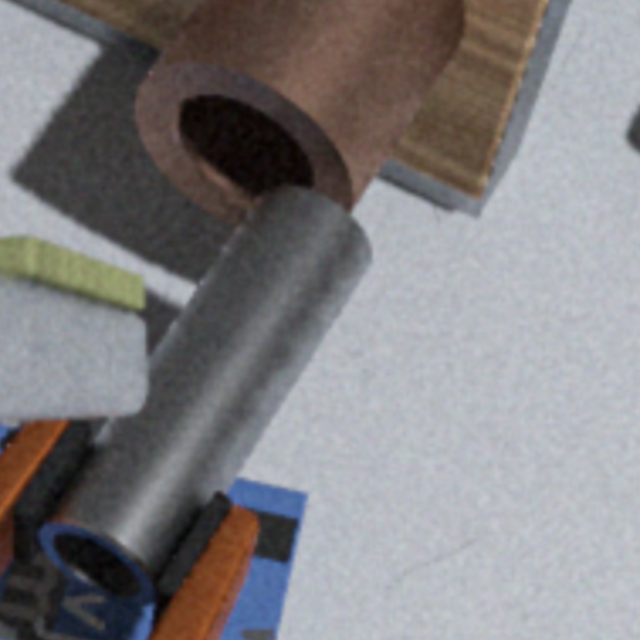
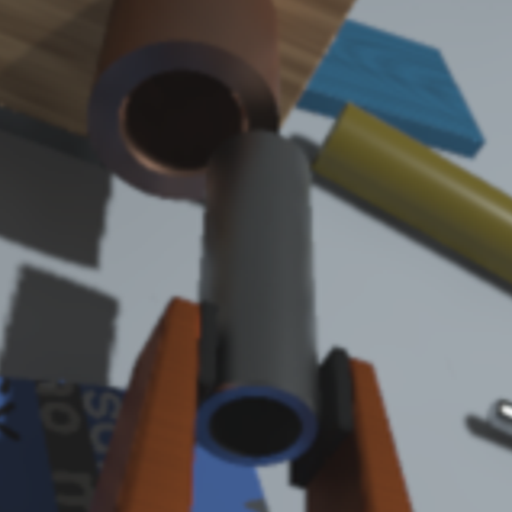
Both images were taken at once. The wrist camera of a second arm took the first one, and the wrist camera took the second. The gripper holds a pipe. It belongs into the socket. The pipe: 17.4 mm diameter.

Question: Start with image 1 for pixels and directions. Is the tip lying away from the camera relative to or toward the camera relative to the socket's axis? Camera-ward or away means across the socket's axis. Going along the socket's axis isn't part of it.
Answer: Toward
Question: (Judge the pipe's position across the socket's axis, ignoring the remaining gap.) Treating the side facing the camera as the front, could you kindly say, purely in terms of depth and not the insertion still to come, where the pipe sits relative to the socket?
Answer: In front of it
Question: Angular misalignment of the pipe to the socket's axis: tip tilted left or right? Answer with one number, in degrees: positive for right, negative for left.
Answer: 0.0
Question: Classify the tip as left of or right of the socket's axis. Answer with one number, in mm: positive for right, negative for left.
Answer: 13.5
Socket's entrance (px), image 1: (241, 155)
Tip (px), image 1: (312, 232)
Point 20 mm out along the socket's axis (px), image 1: (168, 263)
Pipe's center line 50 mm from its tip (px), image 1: (122, 524)
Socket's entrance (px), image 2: (182, 124)
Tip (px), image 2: (258, 173)
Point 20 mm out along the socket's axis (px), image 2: (175, 195)
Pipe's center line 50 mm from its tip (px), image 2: (255, 392)
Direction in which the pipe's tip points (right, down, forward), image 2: [0.00, -0.64, 0.77]
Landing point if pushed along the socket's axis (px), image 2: (258, 151)
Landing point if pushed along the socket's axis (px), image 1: (335, 198)
